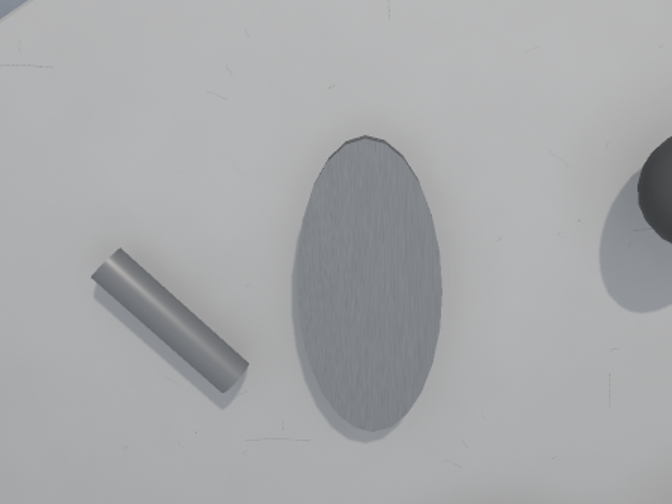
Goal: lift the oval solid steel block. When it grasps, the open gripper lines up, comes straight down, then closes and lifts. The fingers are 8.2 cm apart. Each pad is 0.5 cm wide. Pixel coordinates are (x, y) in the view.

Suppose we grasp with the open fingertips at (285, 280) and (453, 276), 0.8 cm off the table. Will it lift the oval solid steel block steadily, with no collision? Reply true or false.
true
